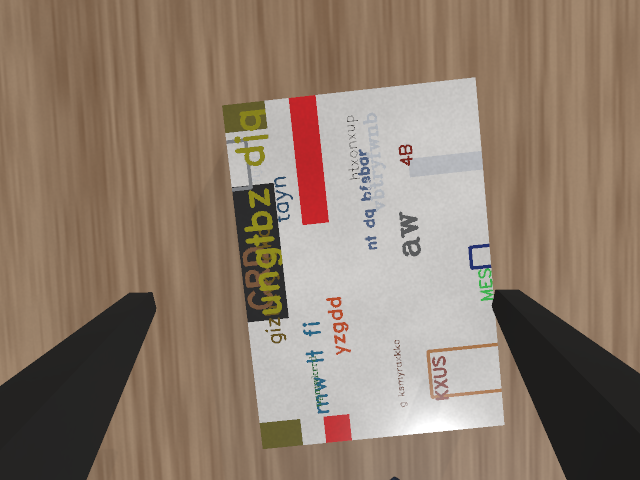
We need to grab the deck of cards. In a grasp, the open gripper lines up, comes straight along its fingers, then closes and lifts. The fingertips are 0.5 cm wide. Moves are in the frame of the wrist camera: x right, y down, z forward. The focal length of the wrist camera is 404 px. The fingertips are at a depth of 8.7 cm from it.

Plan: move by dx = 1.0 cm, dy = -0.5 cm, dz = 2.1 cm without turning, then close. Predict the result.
It's held firmly, and lifts cleanly.
